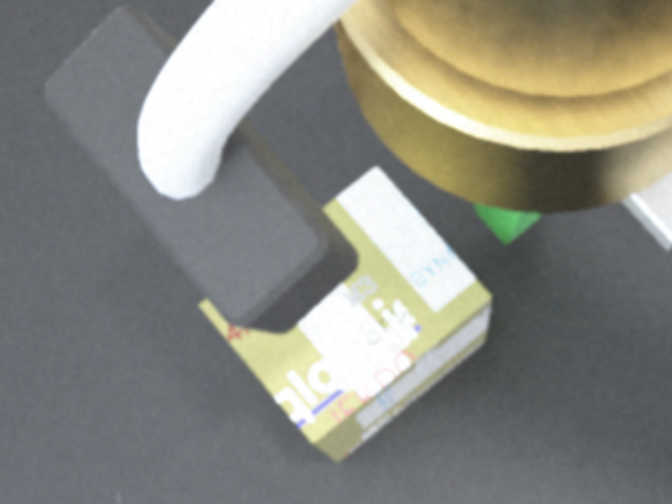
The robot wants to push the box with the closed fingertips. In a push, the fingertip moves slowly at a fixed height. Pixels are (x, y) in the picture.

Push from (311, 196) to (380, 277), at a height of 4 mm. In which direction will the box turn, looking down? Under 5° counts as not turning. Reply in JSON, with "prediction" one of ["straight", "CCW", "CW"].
{"prediction": "CW"}
